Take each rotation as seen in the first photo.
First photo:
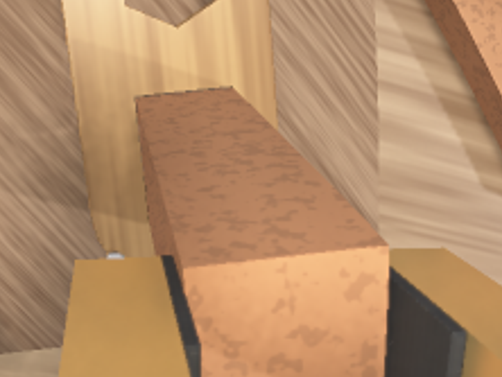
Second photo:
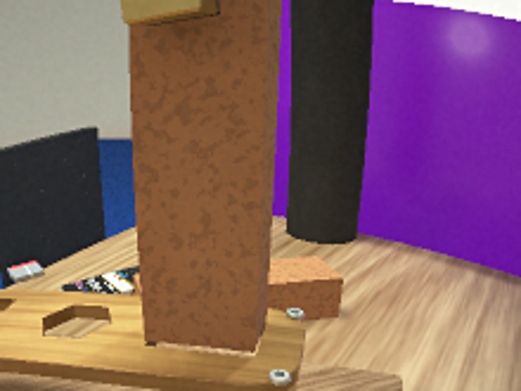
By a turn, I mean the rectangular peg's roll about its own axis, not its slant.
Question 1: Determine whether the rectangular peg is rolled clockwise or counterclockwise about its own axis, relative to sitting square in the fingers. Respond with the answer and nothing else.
counterclockwise

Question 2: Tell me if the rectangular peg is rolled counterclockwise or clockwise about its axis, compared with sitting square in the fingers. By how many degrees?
counterclockwise, 5 degrees
